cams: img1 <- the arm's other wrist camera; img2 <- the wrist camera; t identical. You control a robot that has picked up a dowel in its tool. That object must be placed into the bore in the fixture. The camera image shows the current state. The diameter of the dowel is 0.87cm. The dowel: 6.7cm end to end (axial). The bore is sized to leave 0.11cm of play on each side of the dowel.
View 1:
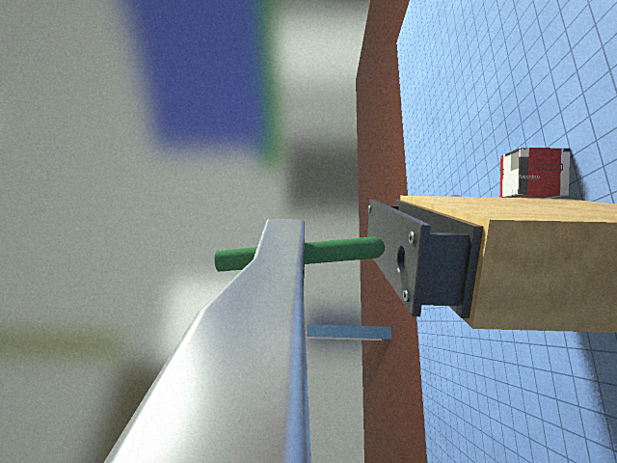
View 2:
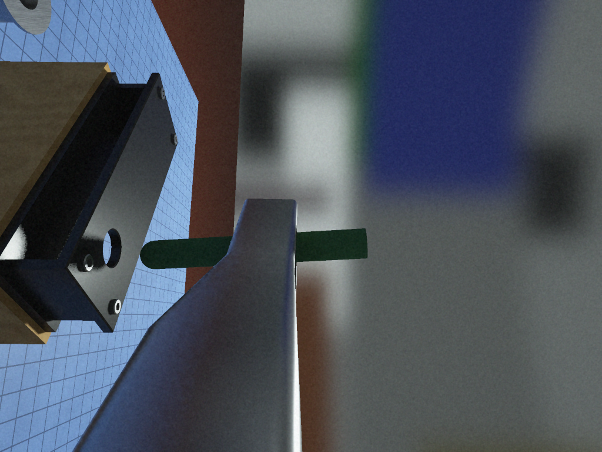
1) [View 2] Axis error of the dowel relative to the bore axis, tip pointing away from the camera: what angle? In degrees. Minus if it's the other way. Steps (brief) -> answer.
If it were straight, the dowel would be seen about 69° from end-on
It's seen about 63° from end-on
Its back end leans 69 - 63 = 6° nearer to the camera, so its tip points further from the camera
Answer: 6
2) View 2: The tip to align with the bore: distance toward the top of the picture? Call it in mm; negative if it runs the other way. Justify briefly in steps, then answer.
Tip at (141, 255), bore at (112, 248)
Gap along the axis ≈ 6.7 mm
Pushed straight in, it lands at (119, 255)
Its miss has a component of 7.0 px toward the bottom of the picture
Scale that way ≈ 3.4 px/mm
Offset = 7.0 / 3.4 = 2.1 mm
Answer: 2.1
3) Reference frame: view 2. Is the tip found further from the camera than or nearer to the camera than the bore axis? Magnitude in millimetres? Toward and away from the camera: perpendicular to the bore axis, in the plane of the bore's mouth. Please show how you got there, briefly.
View 2: tip at (141, 255), bore at (112, 248)
View 1: tip at (384, 246), bore at (401, 260)
Let g be the gap along the axis, d the offset away from view 2's camera, and s the offset downward in view 2
s ≈ 2.0 mm
In view 2 it looks 8.0 mm out along the axis: 0.91 g + 0.42 d = 8.0
In view 1 it looks -5.2 mm across the axis (down is positive): -0.93 d - 0.36 s = -5.2
Solving: g = 6.6 mm, d = 4.8 mm
Answer: further, 4.8 mm
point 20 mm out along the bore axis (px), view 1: (350, 258)
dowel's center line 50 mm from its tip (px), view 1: (259, 257)
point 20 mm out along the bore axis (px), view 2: (181, 249)
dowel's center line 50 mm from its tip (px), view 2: (307, 246)
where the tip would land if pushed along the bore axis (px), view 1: (401, 247)
